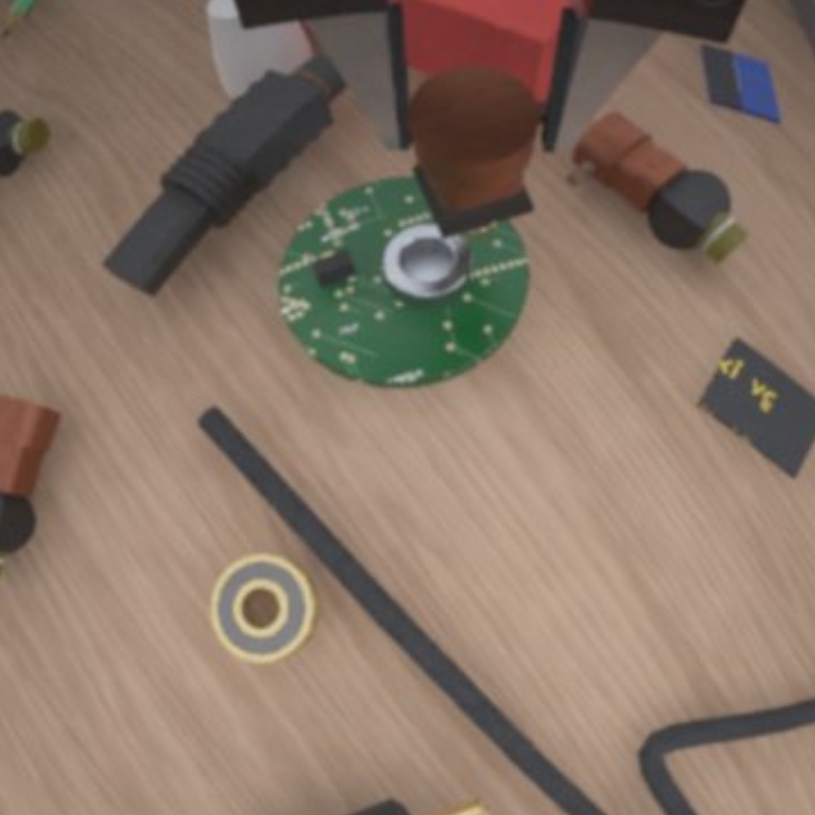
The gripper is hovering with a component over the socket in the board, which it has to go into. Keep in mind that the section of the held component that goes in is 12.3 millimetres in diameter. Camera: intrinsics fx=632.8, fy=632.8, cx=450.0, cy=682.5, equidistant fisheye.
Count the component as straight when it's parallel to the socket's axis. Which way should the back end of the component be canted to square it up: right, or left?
It should be canted right.

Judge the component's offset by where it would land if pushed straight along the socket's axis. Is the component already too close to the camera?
No

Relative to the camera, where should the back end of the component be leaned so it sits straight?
Away from the camera

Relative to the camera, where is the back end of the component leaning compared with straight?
Toward the camera

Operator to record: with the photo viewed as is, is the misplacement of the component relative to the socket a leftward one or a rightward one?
Rightward

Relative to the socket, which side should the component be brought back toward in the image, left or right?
Left

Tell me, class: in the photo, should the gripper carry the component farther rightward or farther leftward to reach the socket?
It should carry it farther leftward.
